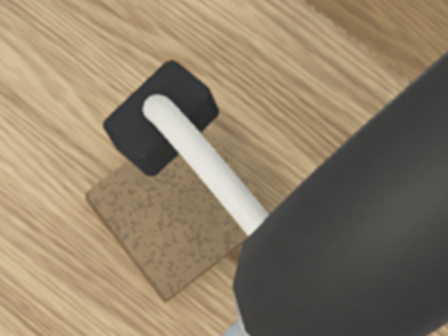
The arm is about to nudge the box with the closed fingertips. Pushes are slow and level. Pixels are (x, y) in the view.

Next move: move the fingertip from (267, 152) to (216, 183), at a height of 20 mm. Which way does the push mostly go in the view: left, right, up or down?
left

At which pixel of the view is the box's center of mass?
(178, 207)

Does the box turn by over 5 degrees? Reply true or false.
false
